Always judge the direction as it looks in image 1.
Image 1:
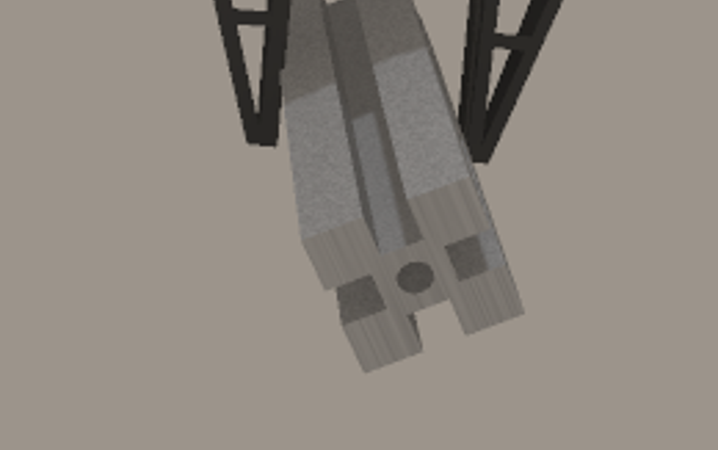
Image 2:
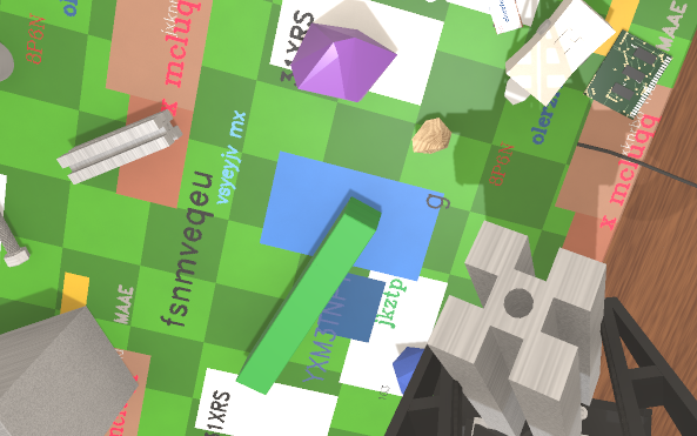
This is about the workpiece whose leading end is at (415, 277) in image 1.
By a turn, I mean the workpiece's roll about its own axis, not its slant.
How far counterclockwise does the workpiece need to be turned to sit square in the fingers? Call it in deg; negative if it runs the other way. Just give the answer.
-29
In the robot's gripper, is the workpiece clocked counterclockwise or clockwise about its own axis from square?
Counterclockwise
